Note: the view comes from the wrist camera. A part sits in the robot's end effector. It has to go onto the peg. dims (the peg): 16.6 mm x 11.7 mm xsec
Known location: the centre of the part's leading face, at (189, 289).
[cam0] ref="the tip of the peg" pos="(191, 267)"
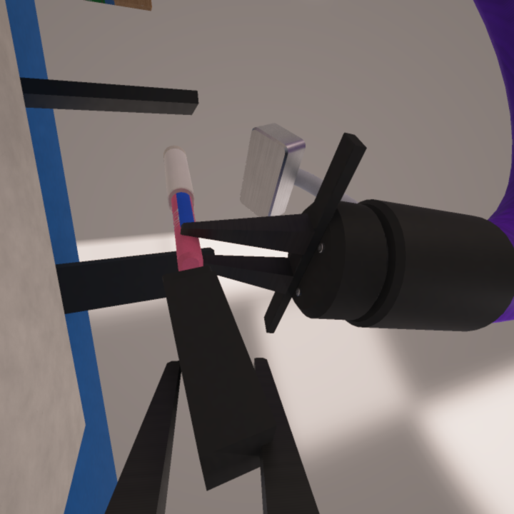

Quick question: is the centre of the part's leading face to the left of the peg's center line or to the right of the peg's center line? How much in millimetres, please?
left, 2.1 mm
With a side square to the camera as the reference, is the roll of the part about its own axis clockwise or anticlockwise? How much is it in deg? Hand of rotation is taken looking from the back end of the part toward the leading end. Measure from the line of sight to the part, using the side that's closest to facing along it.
clockwise, 5 deg
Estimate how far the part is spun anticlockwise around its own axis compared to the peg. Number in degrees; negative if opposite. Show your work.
Across its leading end, its midline runs from (166, 295) to (211, 284)
Matched to the peg, that would run from (165, 294) to (211, 285)
So it's rolled about 2° anticlockwise
=> +2
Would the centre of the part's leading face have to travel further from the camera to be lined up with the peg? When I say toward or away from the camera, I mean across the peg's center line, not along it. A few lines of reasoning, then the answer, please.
Leading end at (189, 289), peg at (191, 267)
Gap along the axis ≈ 19.7 mm
Pushed straight on, it lands at (184, 256)
Its miss has a component of 11.6 px nearer to the camera
Scale that way ≈ 1.55 px/mm
Offset = 11.6 / 1.55 = 7.5 mm
=> yes
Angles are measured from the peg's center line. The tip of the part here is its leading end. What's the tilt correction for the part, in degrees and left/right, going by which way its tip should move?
6° right
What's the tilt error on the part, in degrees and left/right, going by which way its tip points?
6° left
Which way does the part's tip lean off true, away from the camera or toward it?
Away
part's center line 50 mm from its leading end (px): (224, 413)
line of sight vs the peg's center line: 46 deg
